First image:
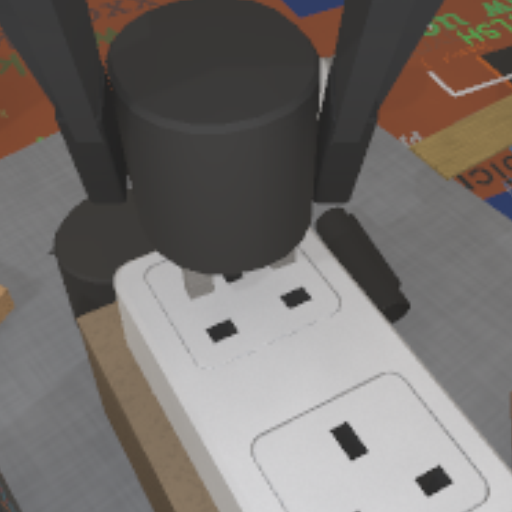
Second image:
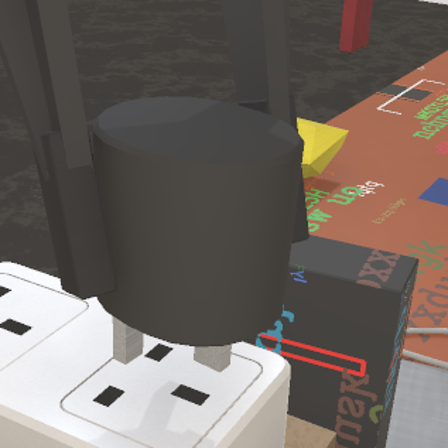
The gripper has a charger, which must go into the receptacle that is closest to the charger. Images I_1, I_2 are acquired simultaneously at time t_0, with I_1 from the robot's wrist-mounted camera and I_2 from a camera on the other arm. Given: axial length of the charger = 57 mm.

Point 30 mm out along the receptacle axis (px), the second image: [163, 283]
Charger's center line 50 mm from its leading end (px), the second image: [197, 160]
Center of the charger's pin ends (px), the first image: [225, 250]
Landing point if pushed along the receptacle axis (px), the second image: [187, 388]
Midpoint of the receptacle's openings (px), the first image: [241, 288]
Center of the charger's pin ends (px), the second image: [187, 352]
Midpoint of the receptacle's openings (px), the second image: [165, 385]
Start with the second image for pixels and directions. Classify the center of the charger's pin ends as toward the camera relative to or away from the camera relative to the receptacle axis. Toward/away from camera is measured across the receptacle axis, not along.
Toward
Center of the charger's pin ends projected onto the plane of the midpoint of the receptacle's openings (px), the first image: [226, 277]
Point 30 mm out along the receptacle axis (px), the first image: [243, 210]
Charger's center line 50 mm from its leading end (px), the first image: [213, 86]
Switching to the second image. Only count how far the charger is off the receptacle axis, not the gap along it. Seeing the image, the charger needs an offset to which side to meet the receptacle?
The left
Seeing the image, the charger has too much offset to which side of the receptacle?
The right
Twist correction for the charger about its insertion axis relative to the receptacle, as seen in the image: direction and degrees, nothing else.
counterclockwise 5°
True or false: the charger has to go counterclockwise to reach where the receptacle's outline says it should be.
True.
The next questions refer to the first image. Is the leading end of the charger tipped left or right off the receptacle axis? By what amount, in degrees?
Right, 2 degrees
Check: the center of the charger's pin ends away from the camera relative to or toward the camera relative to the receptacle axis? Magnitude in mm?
Away, 3.8 mm
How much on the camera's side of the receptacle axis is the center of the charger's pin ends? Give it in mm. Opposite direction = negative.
-3.8
